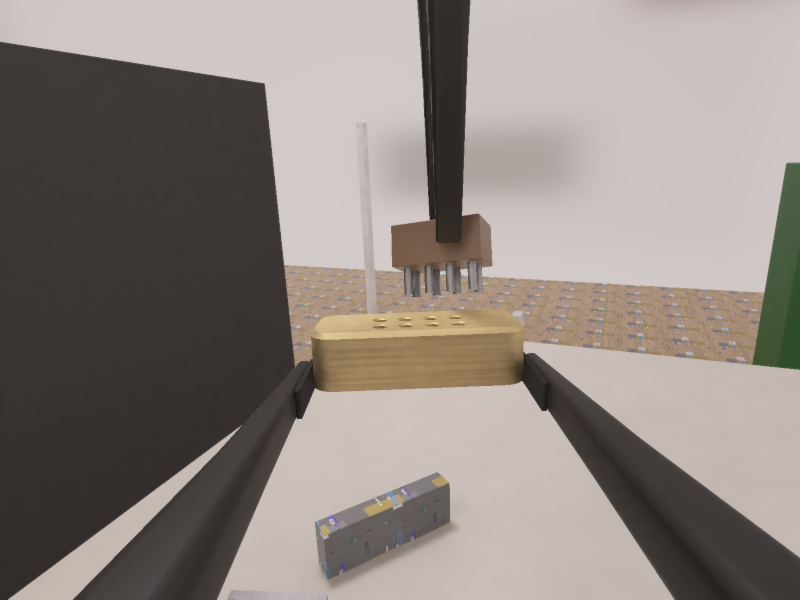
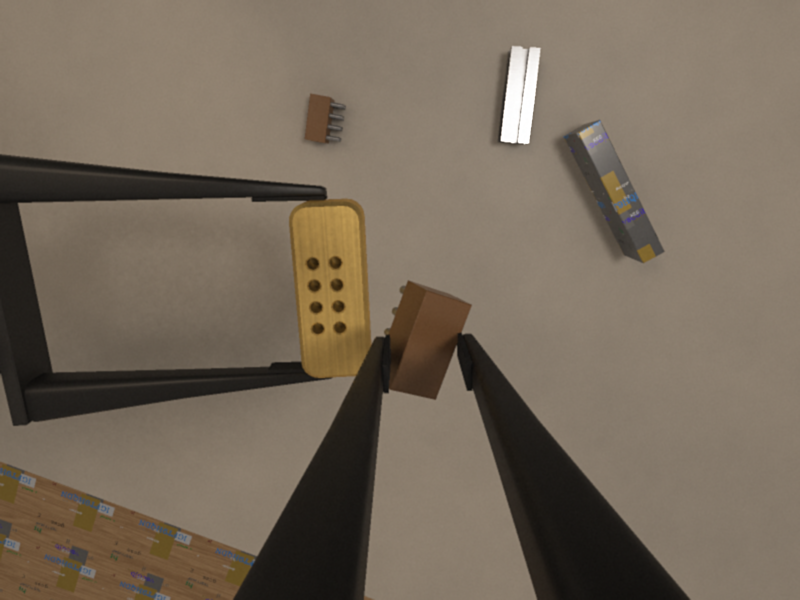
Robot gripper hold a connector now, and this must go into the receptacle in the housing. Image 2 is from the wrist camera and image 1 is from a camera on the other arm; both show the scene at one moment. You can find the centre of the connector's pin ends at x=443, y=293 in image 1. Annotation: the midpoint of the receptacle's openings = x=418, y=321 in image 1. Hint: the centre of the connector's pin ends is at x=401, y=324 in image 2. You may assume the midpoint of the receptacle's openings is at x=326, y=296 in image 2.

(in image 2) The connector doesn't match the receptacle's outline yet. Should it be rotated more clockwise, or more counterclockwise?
It should be rotated more counterclockwise.
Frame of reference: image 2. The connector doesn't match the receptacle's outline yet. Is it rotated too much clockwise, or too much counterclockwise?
It's rotated too much clockwise.
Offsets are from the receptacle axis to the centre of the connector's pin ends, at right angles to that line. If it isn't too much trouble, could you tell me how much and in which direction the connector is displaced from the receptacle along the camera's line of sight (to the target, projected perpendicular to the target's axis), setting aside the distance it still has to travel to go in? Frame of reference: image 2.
5.9 mm away from the camera
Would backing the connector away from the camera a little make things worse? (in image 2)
Yes
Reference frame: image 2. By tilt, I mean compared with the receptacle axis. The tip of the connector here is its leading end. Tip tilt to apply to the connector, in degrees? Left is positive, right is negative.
-19°
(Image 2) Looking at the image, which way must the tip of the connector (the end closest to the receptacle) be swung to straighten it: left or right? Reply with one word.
right
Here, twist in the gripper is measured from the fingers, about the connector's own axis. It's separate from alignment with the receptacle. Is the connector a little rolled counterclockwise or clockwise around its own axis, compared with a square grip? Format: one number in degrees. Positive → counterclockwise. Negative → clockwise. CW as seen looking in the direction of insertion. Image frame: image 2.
-24
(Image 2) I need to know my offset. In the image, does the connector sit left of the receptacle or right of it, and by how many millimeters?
Right of it, 27.9 mm
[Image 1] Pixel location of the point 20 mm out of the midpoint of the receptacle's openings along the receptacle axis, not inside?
x=417, y=258
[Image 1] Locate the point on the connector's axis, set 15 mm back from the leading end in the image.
x=442, y=253
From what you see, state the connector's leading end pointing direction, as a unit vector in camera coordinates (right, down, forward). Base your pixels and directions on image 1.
[0.02, 0.99, -0.13]
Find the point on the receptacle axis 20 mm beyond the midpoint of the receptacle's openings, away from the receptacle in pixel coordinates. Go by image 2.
x=319, y=311
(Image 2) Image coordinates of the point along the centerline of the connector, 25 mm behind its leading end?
x=431, y=346
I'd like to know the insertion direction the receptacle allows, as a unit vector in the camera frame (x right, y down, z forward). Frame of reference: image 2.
[-0.03, -0.25, 0.97]
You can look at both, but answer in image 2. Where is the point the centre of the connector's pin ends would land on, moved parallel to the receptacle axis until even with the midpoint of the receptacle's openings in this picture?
x=401, y=321
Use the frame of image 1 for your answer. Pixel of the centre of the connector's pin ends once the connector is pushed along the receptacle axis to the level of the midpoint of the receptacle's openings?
x=443, y=302
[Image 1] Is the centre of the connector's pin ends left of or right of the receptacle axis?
Right
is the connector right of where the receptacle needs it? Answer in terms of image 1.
yes
